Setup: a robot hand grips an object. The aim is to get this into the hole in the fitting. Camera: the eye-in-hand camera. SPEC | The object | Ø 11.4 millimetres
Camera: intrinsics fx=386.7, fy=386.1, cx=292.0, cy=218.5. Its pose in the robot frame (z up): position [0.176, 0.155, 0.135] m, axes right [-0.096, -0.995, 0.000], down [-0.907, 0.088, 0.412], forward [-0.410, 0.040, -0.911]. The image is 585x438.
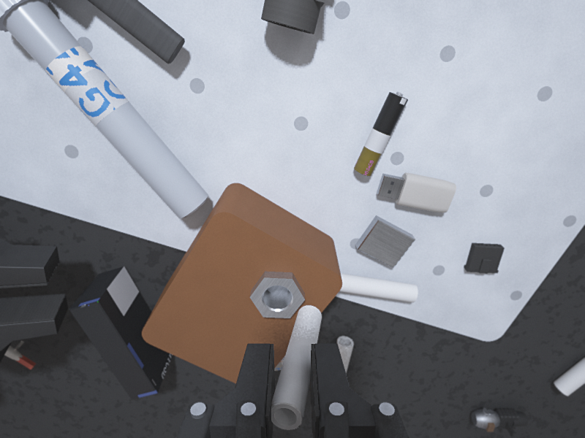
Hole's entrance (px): (277, 298)
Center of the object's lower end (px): (309, 315)
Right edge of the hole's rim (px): (291, 298)
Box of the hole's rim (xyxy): [263, 286, 291, 310]
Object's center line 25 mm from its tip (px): (301, 349)
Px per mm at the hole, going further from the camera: 1.6
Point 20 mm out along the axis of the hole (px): (275, 324)
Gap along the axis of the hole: 14.7 mm
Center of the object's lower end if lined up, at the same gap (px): (276, 317)
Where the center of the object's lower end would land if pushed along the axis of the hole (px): (308, 297)
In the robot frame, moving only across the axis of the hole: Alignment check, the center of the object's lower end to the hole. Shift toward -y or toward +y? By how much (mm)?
+y, 15.8 mm
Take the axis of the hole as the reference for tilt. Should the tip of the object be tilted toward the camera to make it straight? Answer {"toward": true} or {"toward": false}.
{"toward": true}
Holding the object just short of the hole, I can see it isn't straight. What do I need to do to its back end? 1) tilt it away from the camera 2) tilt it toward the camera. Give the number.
1
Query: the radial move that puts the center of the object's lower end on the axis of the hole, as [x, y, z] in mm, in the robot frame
[0.9, 15.8, 0.0]
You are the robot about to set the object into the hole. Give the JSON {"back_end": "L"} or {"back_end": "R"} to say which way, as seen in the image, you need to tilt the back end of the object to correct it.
{"back_end": "R"}
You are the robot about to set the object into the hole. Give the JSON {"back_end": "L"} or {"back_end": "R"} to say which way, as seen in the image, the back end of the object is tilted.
{"back_end": "L"}
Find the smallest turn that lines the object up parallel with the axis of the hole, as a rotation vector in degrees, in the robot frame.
[9, -6, 0]
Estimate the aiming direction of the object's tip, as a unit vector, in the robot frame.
[-0.11, -0.16, -0.98]
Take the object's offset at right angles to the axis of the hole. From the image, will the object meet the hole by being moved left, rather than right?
Yes
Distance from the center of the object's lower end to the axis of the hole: 15.8 mm
